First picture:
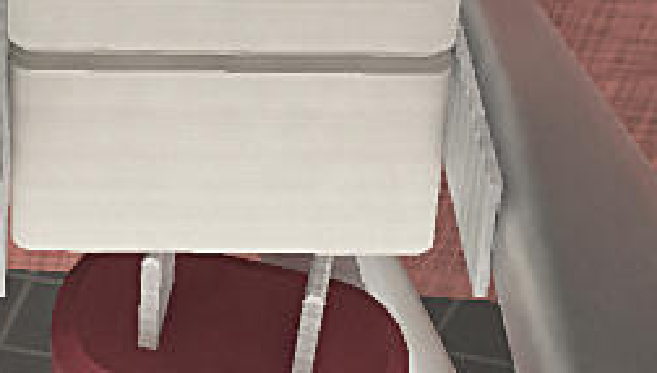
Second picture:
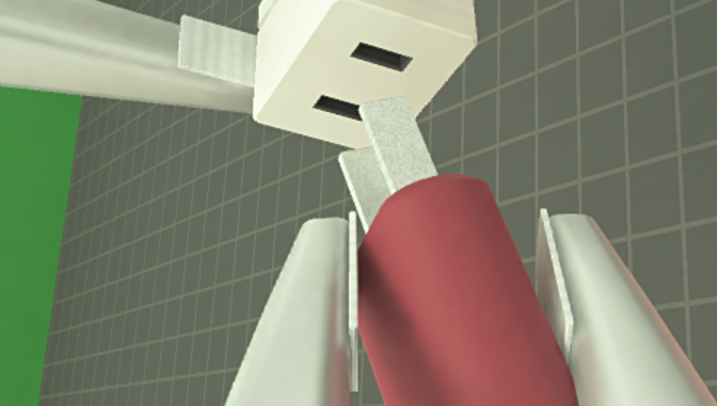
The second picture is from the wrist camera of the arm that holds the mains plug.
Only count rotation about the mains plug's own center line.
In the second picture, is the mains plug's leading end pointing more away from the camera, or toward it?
away
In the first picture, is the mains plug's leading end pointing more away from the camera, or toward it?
toward
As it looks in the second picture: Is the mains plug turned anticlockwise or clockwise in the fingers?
clockwise
